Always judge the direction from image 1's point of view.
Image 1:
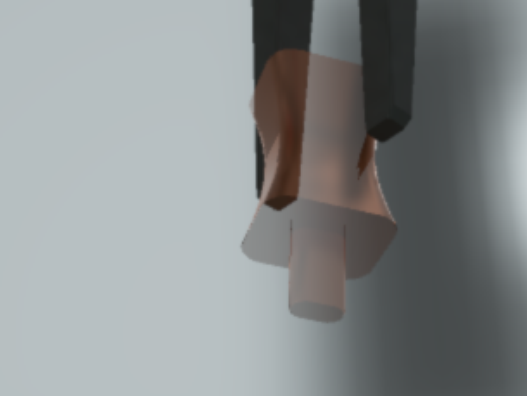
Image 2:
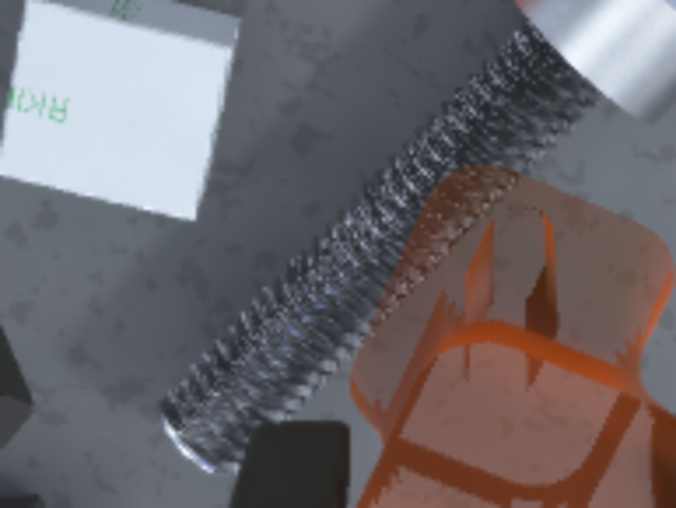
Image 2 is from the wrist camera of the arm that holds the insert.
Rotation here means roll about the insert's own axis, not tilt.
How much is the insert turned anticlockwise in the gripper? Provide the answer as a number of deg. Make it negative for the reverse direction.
24
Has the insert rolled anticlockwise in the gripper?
yes
